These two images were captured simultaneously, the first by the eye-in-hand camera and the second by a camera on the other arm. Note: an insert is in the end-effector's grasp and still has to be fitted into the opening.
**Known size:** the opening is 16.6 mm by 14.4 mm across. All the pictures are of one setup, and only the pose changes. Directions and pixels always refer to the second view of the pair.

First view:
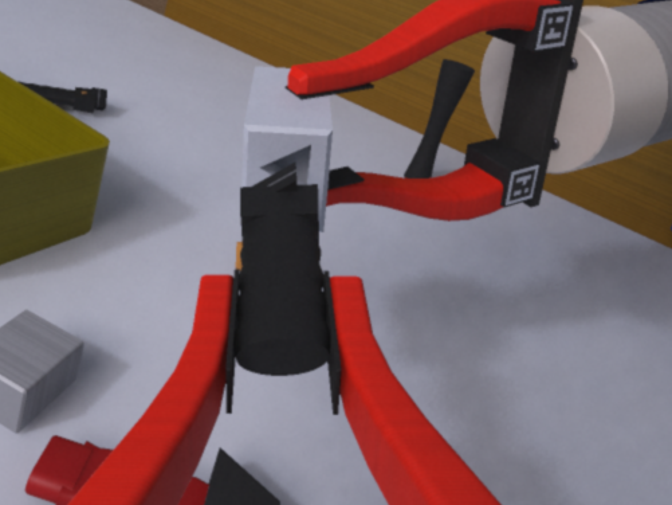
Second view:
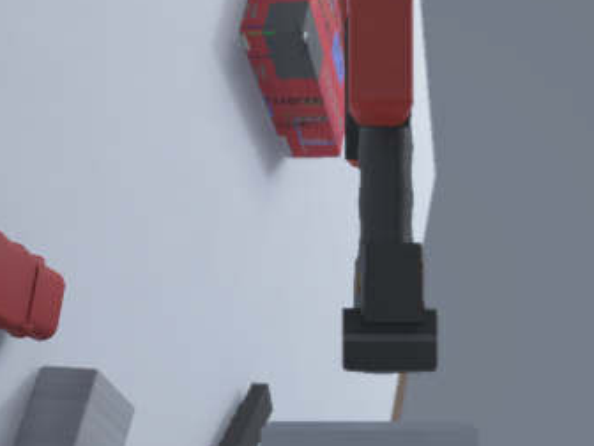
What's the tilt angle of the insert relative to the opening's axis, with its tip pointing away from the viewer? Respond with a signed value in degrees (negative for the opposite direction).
2

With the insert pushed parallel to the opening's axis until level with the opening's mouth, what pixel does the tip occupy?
(386, 423)

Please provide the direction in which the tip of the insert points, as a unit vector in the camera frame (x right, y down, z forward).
[0.00, 0.99, -0.11]

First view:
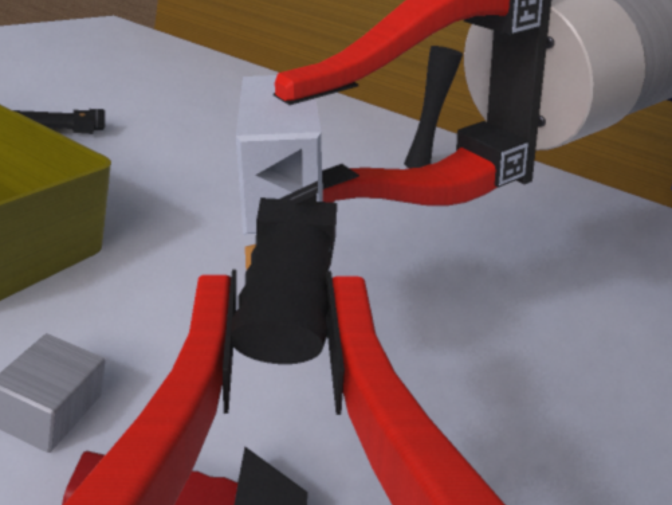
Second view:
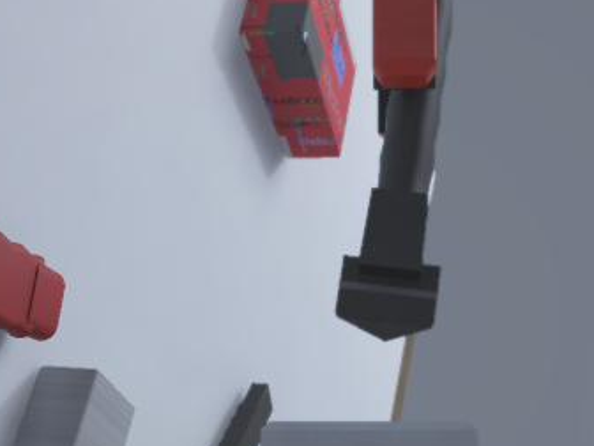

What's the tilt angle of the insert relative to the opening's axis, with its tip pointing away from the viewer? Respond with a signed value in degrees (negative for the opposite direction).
-6

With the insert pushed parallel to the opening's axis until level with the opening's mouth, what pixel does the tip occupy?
(384, 422)

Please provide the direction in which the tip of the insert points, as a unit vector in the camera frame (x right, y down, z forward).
[-0.14, 0.96, -0.25]

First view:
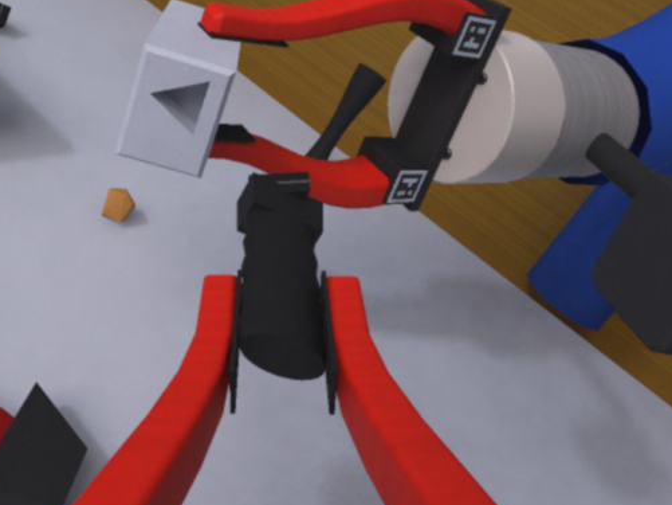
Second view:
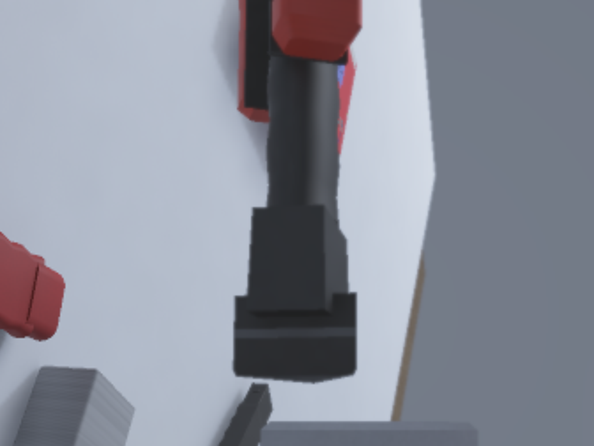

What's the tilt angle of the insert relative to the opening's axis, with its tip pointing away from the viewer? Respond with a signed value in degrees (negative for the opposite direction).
0

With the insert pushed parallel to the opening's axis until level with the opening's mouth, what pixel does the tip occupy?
(301, 416)

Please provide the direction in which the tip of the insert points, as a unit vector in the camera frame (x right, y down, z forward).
[0.00, 0.99, -0.15]

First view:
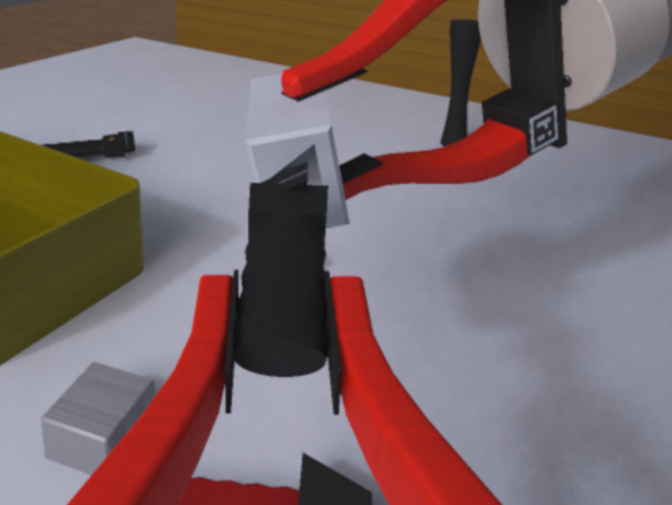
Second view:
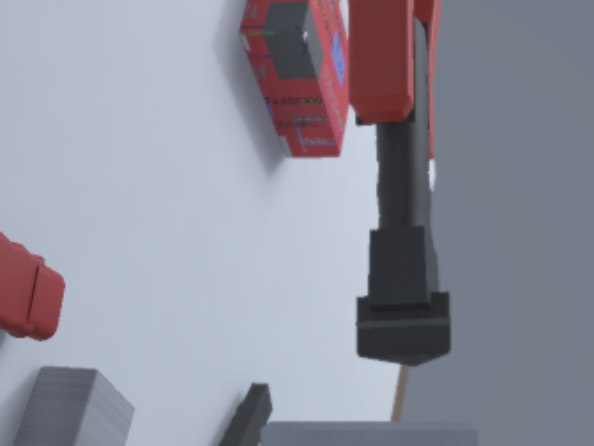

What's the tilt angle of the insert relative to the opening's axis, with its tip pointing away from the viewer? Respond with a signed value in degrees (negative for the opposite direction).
-3

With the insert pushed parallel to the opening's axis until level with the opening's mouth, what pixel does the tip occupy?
(407, 423)

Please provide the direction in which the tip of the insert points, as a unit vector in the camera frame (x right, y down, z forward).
[0.00, 0.98, -0.21]
